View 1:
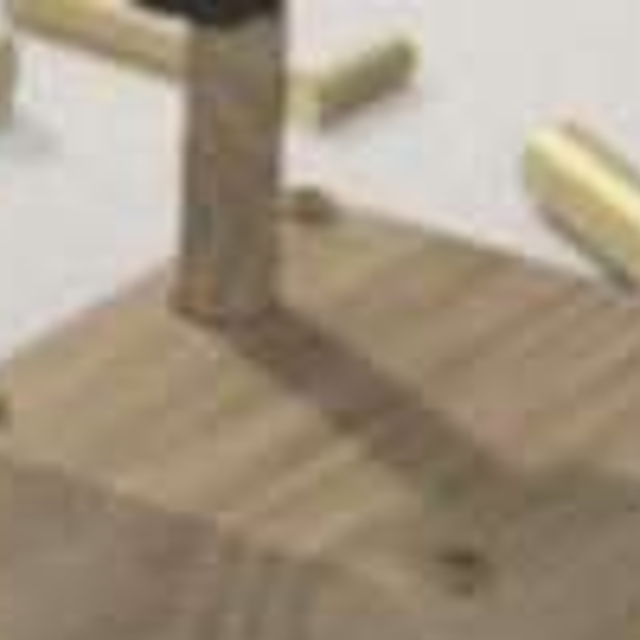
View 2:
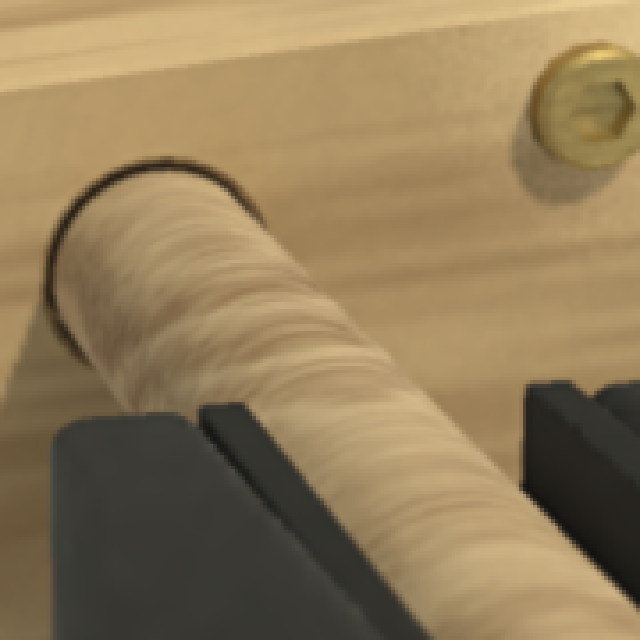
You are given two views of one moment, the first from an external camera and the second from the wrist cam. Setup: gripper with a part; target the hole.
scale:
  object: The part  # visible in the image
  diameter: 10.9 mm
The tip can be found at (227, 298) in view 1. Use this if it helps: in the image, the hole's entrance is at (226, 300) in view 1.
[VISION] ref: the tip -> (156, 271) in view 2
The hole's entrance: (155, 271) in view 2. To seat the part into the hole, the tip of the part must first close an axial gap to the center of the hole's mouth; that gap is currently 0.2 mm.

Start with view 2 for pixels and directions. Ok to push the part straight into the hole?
Yes. It's lined up and straight, so push it straight in.
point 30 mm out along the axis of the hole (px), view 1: (236, 30)
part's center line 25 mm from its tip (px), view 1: (235, 75)
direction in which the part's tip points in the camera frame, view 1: [0.01, 0.79, 0.61]
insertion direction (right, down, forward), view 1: [0.01, 0.80, 0.61]
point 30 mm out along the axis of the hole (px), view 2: (324, 473)
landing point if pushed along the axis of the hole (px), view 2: (155, 270)
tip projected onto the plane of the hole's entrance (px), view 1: (226, 300)
